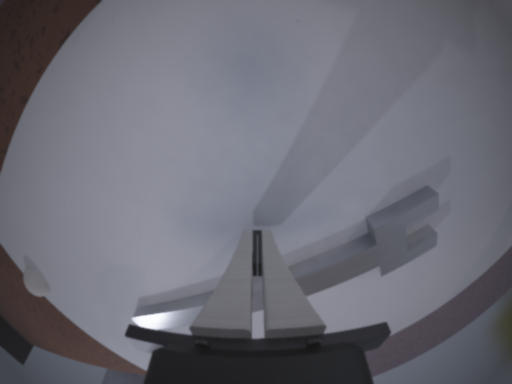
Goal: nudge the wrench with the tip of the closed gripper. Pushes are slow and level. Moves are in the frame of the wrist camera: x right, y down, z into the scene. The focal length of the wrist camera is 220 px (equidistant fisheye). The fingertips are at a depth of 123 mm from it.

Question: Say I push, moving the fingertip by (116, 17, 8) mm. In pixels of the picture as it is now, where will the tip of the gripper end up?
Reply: (412, 248)

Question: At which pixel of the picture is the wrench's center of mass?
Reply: (280, 287)

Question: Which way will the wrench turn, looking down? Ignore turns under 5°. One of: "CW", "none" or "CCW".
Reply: CW

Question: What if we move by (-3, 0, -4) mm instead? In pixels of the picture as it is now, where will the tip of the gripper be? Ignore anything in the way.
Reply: (251, 237)
